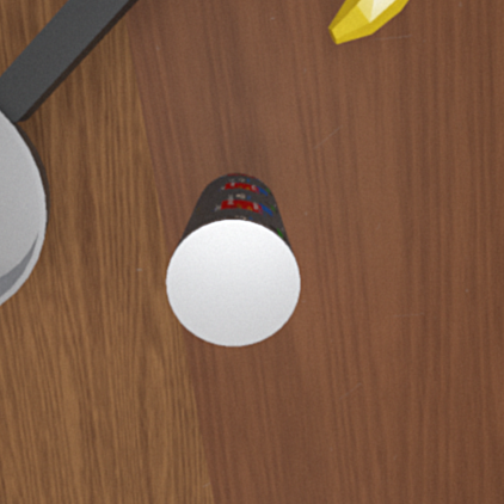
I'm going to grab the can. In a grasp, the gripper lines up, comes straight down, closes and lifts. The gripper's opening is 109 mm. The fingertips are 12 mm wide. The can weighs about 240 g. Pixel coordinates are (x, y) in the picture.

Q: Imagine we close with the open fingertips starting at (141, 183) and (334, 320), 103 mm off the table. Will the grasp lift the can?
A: Yes
